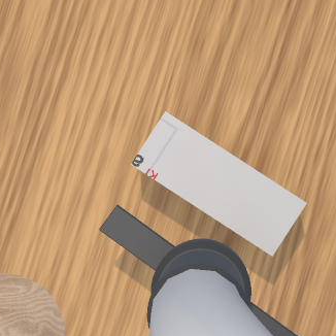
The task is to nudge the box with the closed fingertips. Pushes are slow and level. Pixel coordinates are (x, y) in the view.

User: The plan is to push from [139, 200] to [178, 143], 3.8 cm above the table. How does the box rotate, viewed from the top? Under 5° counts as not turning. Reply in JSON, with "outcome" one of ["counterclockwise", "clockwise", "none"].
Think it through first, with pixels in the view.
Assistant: In the view, it goes mostly up.
The center of mass is at [218, 183].
The push's line passes left of the center of mass.
Pushing up, left of the center of mass, turns it clockwise.
Answer: {"outcome": "clockwise"}
